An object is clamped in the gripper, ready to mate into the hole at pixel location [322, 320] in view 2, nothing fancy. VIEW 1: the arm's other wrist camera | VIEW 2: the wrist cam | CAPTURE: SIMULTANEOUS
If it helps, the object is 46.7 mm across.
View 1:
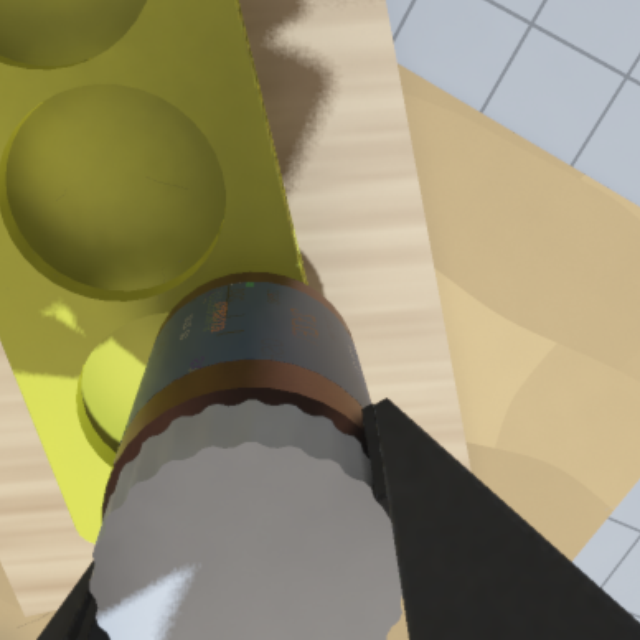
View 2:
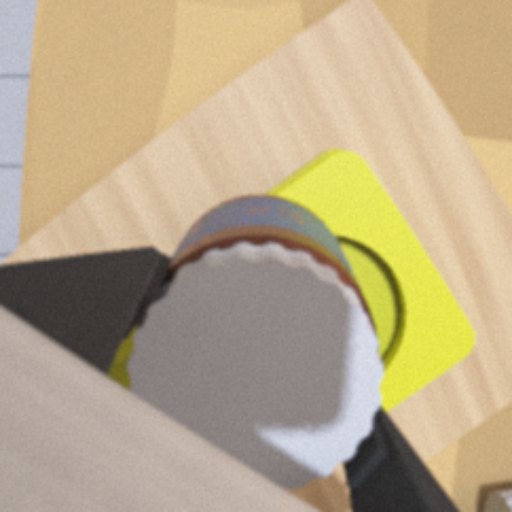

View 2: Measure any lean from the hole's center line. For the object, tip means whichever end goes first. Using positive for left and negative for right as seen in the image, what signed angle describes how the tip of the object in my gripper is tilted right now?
-3.7°
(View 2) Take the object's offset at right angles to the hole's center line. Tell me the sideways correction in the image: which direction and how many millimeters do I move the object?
Right, 18 mm
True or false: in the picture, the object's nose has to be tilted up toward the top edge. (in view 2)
False
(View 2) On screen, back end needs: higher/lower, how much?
Higher, 1.9°
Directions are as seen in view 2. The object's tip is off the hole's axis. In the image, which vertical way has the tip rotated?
Up
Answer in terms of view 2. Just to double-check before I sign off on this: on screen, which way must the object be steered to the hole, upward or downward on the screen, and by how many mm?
Downward, 12 mm
